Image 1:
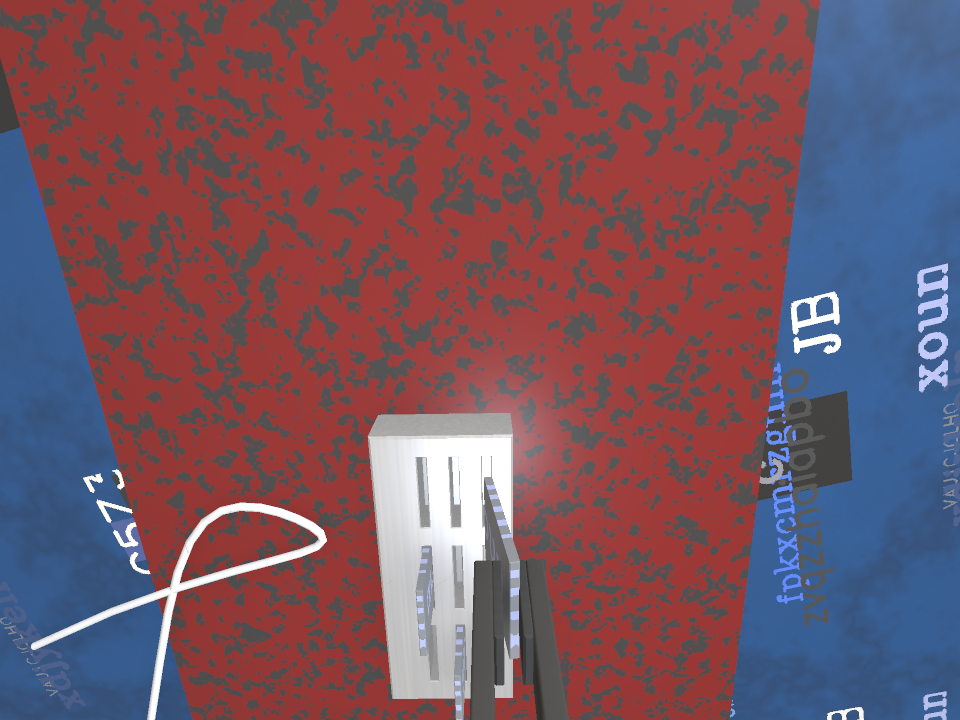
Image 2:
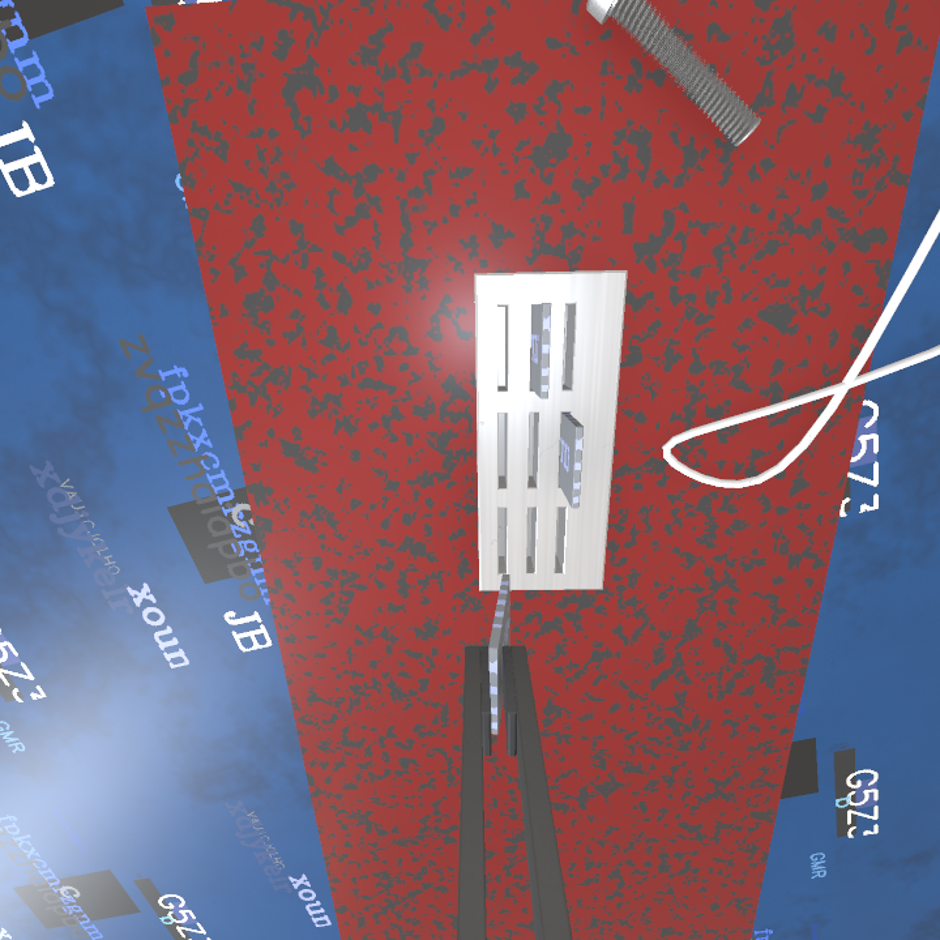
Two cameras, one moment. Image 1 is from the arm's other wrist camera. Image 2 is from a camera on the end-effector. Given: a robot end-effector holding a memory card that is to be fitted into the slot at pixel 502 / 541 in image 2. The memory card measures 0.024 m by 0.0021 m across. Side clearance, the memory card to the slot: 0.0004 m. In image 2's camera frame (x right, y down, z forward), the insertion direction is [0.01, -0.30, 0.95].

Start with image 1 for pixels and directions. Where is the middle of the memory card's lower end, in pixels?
(488, 517)
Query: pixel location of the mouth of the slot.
(486, 492)
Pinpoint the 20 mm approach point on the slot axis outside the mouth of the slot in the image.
(486, 532)
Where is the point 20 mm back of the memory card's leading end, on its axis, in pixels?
(503, 571)
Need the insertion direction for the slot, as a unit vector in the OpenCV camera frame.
[0.01, -0.30, 0.95]
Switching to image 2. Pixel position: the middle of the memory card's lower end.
(506, 610)
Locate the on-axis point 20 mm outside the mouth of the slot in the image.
(506, 572)
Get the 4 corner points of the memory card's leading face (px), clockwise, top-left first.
(502, 573), (510, 574), (509, 645), (502, 644)
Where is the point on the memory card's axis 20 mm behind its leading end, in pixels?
(499, 657)
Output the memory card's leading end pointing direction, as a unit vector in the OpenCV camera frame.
[0.16, -0.29, 0.94]
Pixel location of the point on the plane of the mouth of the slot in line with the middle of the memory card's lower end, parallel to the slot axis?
(501, 565)
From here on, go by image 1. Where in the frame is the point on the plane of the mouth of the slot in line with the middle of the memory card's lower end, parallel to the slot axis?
(487, 466)
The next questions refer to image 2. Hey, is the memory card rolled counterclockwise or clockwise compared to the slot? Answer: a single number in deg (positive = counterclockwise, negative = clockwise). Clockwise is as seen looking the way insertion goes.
0
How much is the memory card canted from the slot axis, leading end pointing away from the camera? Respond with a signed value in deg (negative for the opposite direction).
1
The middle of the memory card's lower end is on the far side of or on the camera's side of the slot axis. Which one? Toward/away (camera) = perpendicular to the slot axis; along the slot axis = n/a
Far side
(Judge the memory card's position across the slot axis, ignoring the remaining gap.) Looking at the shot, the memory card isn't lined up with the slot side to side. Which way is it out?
Left
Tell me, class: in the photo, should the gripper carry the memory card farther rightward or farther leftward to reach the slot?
It should carry it farther rightward.
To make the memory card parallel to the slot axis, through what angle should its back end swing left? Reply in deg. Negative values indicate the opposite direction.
-9
